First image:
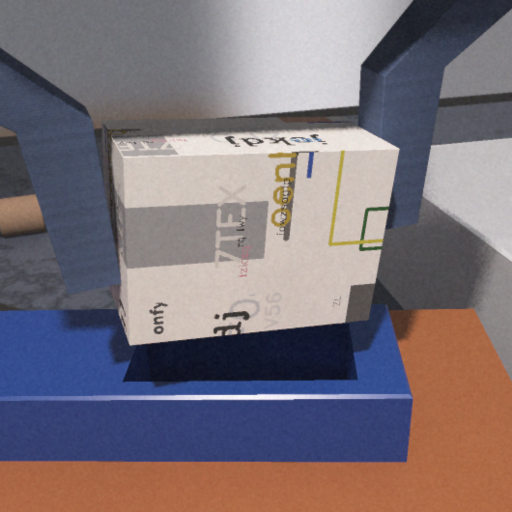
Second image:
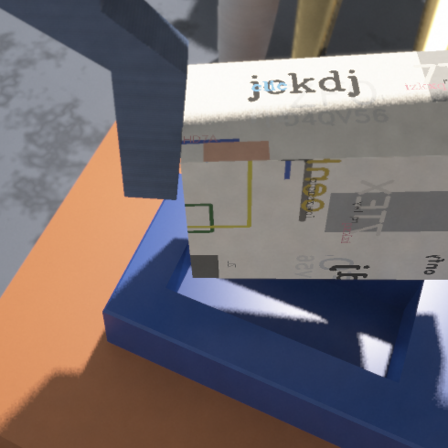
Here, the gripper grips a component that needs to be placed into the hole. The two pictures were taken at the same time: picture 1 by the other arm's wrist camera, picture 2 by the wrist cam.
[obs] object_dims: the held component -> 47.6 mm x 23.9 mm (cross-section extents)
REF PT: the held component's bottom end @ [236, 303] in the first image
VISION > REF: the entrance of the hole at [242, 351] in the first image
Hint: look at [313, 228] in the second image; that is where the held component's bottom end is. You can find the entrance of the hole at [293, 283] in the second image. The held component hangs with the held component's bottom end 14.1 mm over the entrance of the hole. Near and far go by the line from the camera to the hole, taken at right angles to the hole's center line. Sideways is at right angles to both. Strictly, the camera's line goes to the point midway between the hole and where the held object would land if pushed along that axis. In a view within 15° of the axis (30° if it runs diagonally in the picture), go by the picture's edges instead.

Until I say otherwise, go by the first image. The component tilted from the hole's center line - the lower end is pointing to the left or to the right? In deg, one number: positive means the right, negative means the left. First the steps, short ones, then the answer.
Lower end at [236, 303]
30 mm back along its center line: [245, 154]
If it were straight, that would be at [227, 153]
The difference has a component of 17.6 px to the right
At about 5.56 px/mm, that's 17.6 / 5.56 = 3.2 mm
Its rear end leans asin(3.2 / 30) = 6° that way, so its lower end points to the left
Final answer: -6
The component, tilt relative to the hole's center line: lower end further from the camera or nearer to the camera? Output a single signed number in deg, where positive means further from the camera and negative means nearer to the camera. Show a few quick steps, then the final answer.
If it were straight, the component would be seen about 65° from end-on
It's seen about 63° from end-on
Its rear end leans 65 - 63 = 2° nearer to the camera, so its lower end points further from the camera
Final answer: 2
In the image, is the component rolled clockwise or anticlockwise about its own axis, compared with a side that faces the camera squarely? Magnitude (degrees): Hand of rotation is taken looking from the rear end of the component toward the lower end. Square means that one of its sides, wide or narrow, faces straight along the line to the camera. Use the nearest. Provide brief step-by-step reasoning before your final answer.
Across its lower end, its midline runs from [119, 314] to [343, 293]
Square to the camera, that would run from [119, 296] to [353, 311]
So it's rolled about 19° anticlockwise
Final answer: Anticlockwise, 19 deg
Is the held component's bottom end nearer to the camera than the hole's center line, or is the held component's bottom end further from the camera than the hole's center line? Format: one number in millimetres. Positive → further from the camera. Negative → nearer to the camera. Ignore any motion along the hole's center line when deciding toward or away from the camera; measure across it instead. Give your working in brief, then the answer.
The first image: lower end at [236, 303], hole at [242, 351]
The second image: lower end at [313, 228], hole at [293, 283]
Let g be the gap along the axis, d the offset away from the first image's camera, and s the offset to the right in the first image
s ≈ -0.6 mm
In the first image it looks 9.6 mm out along the axis: 0.87 g + 0.49 d = 9.6
In the second image it looks 11.8 mm out along the axis: 0.5 g - 0.86 d - 0.05 s = 11.8
Solving: g = 14.1 mm, d = -5.5 mm
Final answer: -5.5
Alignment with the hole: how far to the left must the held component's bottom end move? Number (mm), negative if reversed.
-0.6
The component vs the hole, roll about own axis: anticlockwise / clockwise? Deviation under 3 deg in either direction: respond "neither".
Anticlockwise
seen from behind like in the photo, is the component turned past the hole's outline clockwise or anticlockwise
anticlockwise
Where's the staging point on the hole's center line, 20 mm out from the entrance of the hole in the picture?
[237, 266]
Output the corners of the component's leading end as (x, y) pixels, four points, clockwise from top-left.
[109, 288], [320, 270], [368, 320], [129, 345]
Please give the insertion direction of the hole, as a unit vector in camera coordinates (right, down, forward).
[0.05, 0.85, 0.52]
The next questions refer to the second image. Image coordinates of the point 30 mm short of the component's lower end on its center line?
[328, 119]
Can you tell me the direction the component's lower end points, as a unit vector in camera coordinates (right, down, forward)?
[0.17, 0.65, 0.74]
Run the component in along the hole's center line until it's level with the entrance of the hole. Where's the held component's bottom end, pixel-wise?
[301, 263]
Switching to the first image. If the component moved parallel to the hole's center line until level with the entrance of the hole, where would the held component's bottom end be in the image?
[239, 363]
